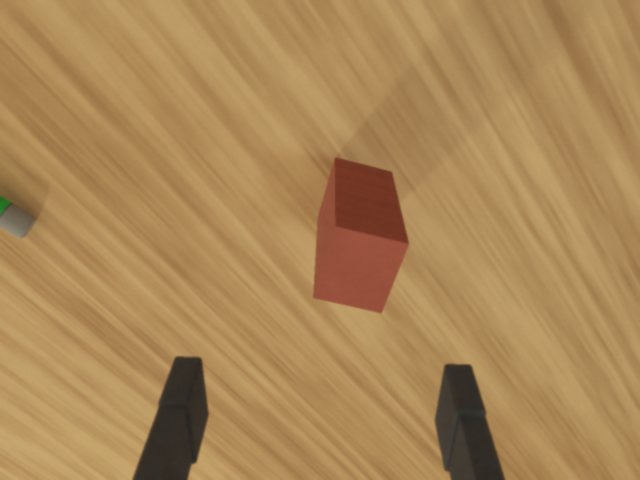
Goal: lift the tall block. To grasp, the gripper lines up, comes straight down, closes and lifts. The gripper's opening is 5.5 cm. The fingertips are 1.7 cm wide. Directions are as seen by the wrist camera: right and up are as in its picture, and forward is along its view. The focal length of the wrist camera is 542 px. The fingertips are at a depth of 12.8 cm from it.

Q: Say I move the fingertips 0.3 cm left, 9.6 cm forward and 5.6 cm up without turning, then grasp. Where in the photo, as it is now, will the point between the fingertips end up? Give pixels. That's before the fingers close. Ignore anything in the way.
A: (314, 189)

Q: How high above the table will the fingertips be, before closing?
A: 3.1 cm

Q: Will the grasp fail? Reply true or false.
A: true
